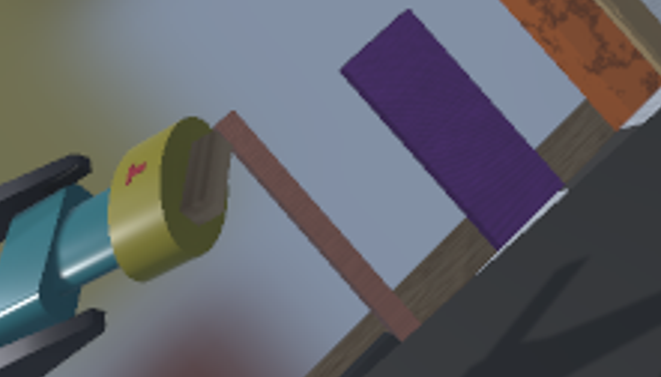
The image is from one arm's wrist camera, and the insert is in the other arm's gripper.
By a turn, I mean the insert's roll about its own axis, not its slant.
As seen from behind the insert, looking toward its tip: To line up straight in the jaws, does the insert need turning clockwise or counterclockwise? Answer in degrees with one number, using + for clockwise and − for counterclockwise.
20.5
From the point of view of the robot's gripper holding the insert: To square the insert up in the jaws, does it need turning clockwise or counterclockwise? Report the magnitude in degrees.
20.5° clockwise
